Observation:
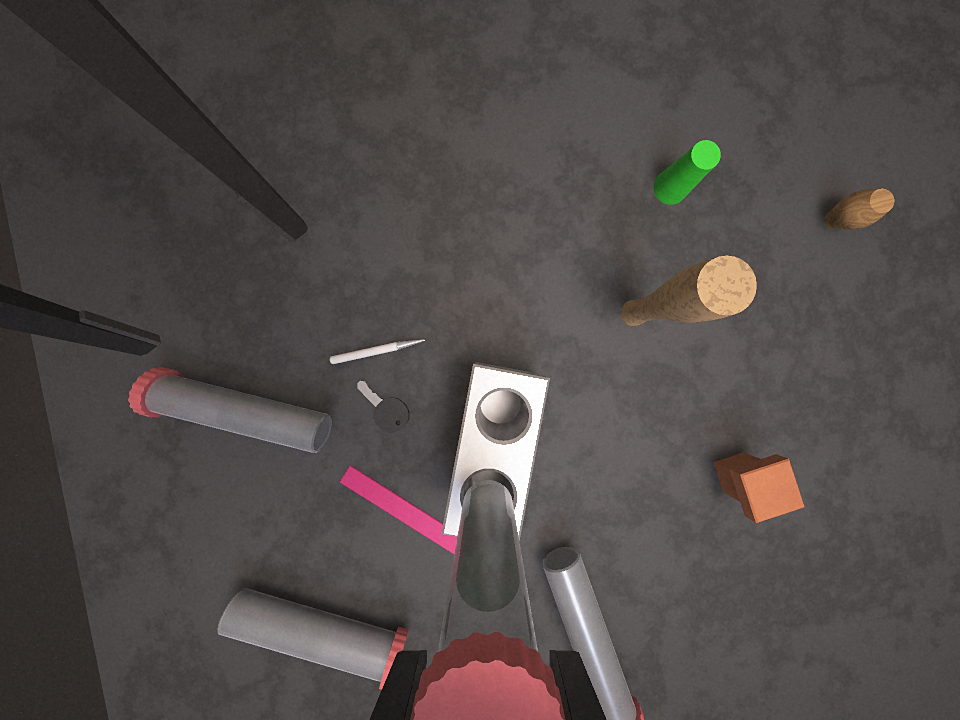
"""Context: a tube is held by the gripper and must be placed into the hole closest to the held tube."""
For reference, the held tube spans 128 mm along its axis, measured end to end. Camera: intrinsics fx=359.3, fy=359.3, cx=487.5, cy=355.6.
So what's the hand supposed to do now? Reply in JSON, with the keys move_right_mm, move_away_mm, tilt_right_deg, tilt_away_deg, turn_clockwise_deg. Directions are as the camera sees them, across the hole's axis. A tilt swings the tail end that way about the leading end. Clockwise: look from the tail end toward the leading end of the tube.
{"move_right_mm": 0.5, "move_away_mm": -1.5, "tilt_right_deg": 0, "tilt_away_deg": 0, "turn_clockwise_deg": 0}
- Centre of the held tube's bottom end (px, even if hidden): x=487, y=504
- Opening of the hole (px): x=488, y=497
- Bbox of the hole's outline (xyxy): [463, 471, 514, 522]
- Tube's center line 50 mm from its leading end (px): x=487, y=550
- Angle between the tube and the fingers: 0°
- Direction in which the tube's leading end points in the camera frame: [0.00, 0.00, 1.00]
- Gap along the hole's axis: 6.6 mm
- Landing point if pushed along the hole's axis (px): x=487, y=499
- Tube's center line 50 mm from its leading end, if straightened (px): x=487, y=550
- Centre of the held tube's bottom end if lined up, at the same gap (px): x=488, y=501
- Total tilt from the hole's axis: 0°
